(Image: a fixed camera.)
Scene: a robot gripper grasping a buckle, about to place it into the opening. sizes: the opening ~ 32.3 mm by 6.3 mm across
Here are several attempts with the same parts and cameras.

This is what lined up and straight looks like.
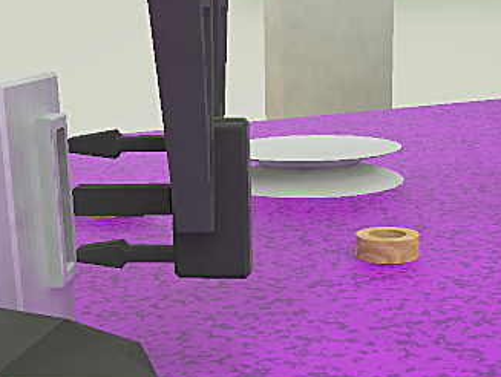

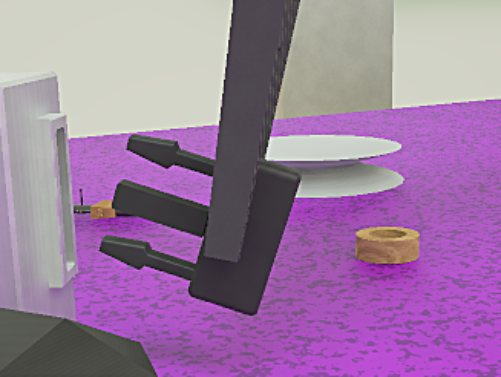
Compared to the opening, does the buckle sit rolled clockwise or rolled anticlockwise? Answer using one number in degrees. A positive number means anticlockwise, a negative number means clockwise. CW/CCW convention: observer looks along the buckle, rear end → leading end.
0

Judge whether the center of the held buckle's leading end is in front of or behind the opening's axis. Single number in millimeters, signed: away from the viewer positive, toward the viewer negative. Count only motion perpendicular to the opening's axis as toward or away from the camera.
6.5

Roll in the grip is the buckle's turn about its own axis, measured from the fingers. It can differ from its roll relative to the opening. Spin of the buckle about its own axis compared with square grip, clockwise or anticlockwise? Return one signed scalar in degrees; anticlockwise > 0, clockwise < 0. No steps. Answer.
8

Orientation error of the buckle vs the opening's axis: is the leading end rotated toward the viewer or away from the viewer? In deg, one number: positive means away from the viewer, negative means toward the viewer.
-4
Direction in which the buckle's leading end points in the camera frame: [-0.95, -0.31, 0.05]

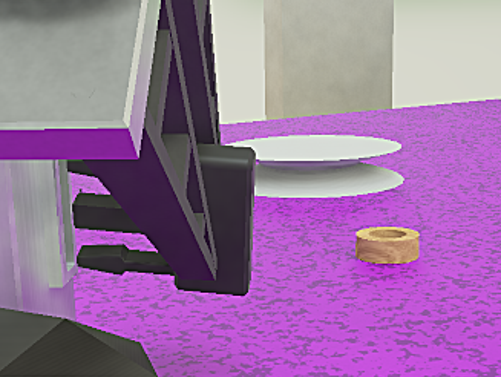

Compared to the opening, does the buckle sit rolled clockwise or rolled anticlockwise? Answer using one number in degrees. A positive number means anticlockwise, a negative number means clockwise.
20

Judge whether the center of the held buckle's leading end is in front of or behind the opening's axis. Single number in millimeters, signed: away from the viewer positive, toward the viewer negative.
-3.2

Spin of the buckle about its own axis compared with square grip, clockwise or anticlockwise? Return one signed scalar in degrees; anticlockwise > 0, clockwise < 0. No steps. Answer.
-25

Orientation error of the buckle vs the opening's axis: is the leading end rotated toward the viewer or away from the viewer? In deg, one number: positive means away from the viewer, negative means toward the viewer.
-1
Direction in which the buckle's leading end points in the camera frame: [-0.99, -0.09, 0.12]

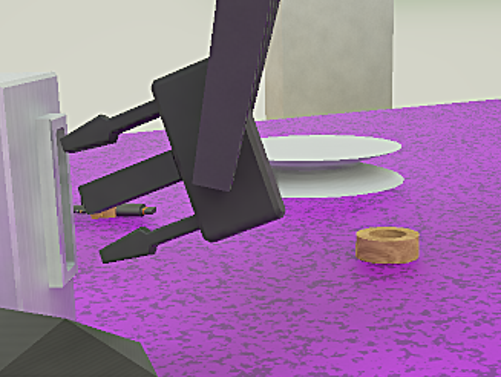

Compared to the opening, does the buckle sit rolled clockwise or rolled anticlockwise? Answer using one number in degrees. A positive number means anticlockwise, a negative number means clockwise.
-12

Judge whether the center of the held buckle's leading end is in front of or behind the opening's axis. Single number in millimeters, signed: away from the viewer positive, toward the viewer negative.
-10.7

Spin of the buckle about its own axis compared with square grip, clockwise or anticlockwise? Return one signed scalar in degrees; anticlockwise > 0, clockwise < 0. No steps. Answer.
-14

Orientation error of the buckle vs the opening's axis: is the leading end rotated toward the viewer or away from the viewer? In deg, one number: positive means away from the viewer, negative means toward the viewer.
7
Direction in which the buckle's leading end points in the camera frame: [-0.91, 0.32, 0.27]

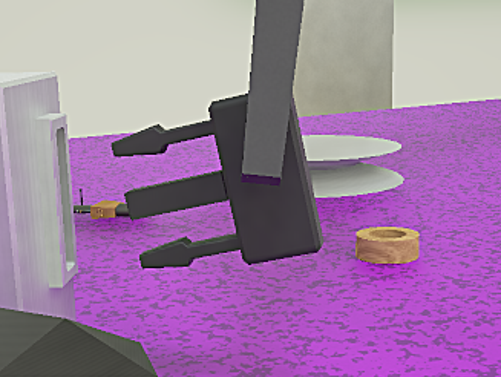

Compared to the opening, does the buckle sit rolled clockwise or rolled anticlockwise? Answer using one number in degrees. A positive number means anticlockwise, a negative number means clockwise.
-3

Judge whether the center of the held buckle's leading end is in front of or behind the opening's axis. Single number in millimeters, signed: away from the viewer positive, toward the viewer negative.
-4.4

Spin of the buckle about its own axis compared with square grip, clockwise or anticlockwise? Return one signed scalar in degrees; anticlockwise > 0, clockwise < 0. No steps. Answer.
25

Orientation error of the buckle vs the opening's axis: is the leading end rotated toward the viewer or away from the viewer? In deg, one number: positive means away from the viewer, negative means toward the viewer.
6
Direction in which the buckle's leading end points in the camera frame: [-0.95, 0.18, 0.26]

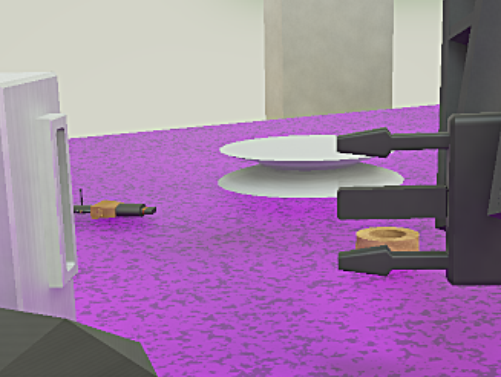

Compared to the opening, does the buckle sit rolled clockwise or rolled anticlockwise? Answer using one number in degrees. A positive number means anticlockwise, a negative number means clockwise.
-3

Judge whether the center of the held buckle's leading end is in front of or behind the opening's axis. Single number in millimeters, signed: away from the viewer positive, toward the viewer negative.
-4.6

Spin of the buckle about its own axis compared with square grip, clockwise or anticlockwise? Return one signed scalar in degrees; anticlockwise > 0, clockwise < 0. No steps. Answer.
17

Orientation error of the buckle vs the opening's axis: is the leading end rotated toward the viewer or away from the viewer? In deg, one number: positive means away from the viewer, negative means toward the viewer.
2
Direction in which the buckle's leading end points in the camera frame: [-0.98, 0.01, 0.18]

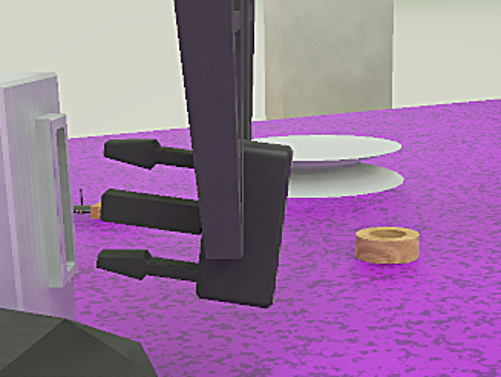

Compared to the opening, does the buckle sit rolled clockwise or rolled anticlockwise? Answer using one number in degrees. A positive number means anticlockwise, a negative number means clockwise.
2

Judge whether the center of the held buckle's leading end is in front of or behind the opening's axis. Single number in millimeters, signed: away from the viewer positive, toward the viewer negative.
-5.6

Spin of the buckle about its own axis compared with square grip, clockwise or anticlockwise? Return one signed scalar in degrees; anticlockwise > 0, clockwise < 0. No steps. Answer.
-1

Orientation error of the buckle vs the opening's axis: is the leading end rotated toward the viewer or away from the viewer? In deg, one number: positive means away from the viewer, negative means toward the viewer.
-1
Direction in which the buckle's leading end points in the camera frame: [-0.98, -0.14, 0.11]
